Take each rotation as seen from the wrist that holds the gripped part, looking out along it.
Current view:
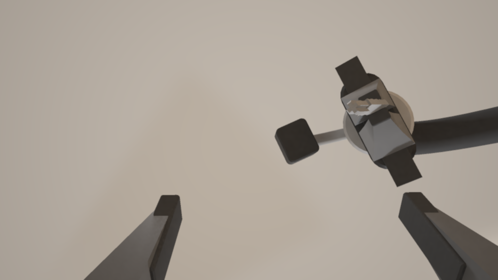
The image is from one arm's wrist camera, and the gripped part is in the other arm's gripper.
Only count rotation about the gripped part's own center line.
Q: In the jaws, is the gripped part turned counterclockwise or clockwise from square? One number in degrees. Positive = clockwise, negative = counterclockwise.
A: 10

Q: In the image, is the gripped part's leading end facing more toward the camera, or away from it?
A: toward
